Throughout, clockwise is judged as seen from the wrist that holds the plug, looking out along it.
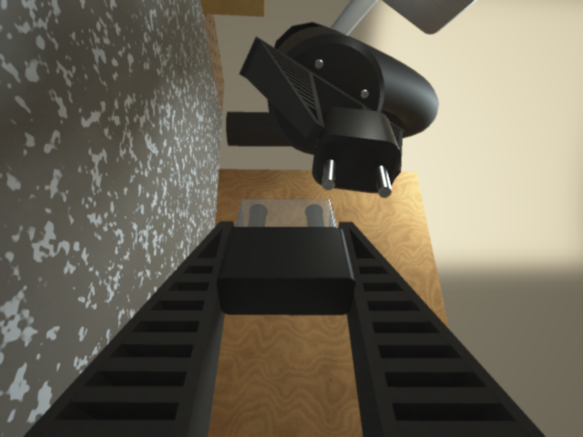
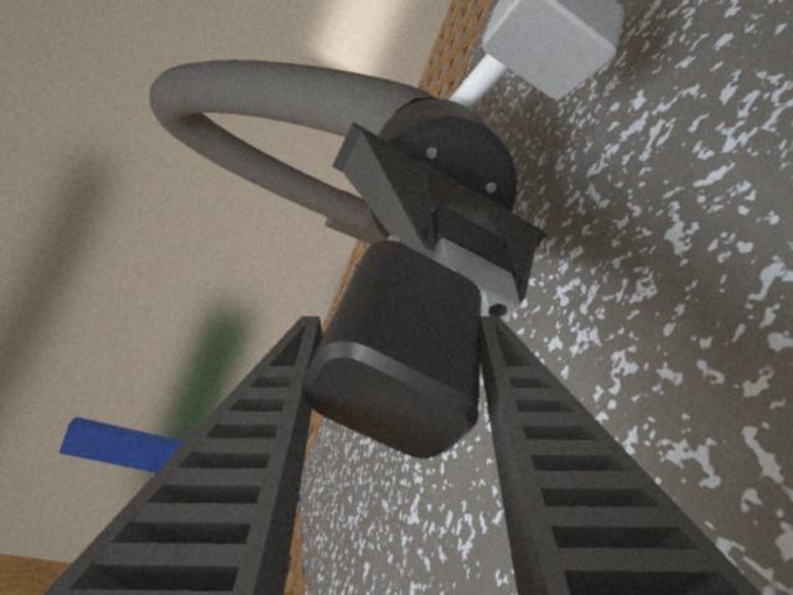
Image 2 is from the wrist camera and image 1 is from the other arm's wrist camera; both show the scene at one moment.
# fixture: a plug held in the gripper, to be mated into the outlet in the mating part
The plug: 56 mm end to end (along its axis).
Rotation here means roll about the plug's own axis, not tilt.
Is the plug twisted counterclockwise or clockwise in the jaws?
Clockwise
